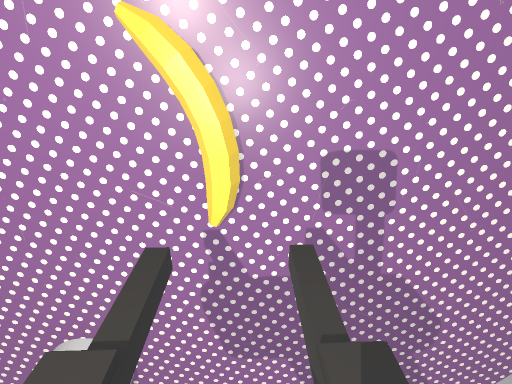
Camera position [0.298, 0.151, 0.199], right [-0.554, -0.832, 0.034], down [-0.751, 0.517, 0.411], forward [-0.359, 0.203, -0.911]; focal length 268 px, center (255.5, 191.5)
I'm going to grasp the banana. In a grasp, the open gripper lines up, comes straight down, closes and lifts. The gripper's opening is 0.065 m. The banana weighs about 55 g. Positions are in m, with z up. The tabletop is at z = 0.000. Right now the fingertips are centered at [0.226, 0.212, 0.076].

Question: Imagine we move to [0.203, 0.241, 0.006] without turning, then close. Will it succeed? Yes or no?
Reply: No

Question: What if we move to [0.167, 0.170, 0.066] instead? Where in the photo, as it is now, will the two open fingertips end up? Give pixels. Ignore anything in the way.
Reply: [288, 276] and [388, 274]

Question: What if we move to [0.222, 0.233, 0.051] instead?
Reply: [160, 250] and [259, 249]
